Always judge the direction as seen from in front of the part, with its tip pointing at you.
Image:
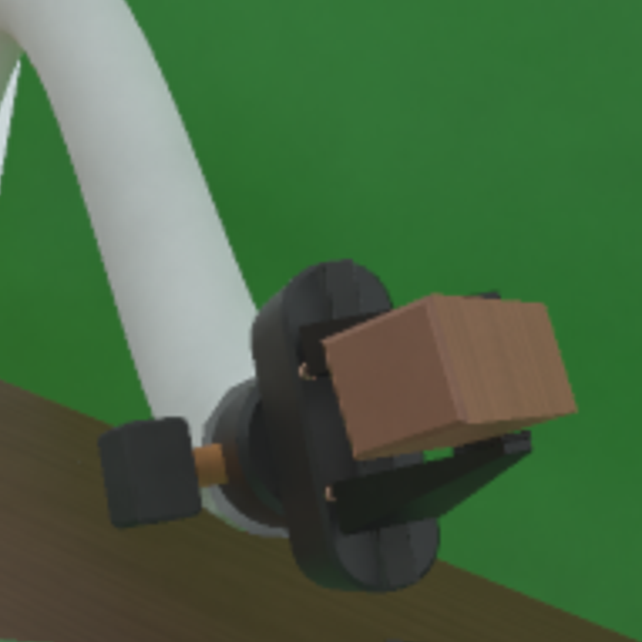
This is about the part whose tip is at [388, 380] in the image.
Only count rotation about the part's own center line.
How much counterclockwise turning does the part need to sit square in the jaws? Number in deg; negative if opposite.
-5

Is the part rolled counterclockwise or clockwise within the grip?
Counterclockwise
